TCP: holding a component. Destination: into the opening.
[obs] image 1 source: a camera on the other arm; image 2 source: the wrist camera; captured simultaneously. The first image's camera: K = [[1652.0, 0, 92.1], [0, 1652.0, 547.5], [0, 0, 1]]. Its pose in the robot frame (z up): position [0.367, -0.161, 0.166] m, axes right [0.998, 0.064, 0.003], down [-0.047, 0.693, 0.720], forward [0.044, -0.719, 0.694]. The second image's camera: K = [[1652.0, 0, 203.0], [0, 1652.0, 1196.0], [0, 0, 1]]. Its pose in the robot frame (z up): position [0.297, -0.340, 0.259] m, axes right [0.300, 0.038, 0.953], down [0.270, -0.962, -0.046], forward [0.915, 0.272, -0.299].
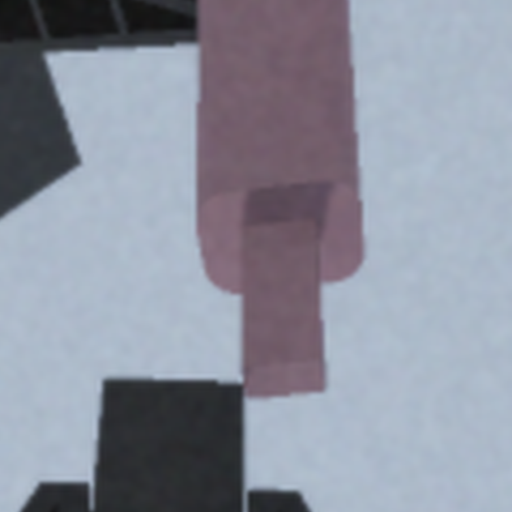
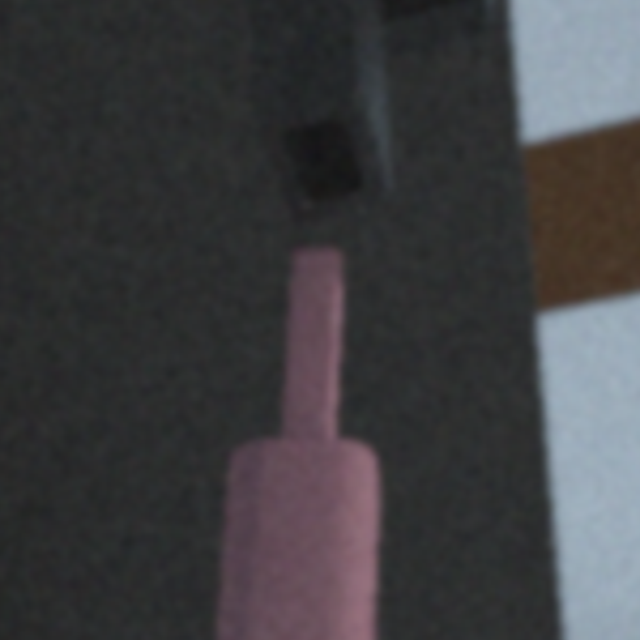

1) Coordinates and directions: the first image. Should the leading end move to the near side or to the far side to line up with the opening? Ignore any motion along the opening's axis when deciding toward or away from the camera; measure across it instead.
Far side

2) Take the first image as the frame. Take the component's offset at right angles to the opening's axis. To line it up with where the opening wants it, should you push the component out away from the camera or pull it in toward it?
Push out

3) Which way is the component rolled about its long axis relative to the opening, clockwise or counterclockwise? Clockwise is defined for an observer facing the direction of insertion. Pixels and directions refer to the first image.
Clockwise

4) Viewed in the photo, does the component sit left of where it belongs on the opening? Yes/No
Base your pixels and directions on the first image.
No

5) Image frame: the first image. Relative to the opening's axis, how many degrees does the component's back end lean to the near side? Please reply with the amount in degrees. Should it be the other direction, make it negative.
+5.4

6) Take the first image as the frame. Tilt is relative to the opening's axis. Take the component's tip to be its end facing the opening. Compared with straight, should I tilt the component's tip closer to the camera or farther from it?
Closer to the camera.

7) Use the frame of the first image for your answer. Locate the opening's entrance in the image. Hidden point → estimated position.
[171, 417]

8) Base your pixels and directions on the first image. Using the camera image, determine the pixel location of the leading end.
[283, 380]

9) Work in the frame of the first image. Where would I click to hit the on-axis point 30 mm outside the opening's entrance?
[180, 194]

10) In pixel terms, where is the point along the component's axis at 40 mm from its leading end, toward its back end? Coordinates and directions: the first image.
[276, 64]

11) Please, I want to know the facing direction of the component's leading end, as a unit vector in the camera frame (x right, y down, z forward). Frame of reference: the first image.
[-0.06, 0.74, -0.67]

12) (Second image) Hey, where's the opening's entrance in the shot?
[323, 165]

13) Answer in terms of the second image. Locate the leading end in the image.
[317, 276]

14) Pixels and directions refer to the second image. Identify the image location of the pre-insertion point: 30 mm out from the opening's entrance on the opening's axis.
[343, 602]

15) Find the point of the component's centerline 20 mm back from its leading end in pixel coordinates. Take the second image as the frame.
[302, 551]

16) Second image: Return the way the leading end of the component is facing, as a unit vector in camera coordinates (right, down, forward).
[0.06, -0.99, 0.14]

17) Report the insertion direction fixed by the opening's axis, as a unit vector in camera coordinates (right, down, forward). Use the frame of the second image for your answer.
[-0.03, -0.99, 0.17]

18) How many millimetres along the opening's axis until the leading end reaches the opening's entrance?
1.6 mm

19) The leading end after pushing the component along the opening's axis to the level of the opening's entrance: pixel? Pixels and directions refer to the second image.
[316, 255]

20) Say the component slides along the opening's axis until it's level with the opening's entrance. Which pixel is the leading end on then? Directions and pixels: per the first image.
[284, 394]

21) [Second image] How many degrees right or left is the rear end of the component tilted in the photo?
5.3° left.

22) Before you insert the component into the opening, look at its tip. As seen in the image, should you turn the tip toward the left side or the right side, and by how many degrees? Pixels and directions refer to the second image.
The left side, 5.3 degrees
